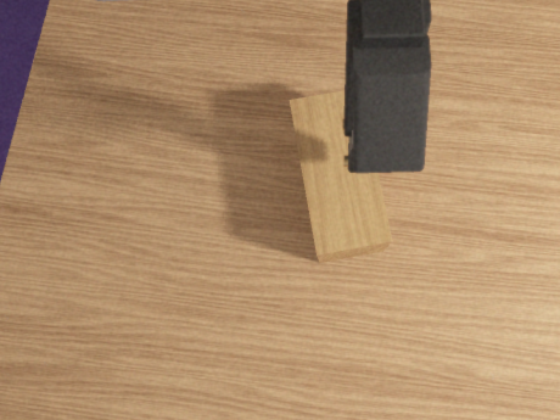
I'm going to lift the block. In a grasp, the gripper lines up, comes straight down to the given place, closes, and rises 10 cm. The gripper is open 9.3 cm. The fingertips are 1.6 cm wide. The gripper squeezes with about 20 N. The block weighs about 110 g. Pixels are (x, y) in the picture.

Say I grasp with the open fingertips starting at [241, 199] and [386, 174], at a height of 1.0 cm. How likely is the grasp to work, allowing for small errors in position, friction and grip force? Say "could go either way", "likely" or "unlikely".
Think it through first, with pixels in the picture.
Way in: clear.
The fingers overlap it by 4.0 cm from their tips.
Width at the pads: 4.0 cm
Once gripped, the pads press on it head-on.
Weight: about 110 g
Center of mass: [339, 180], 0.3 cm horizontally from the middle of where it's gripped
The pads can hold that.
Answer: likely
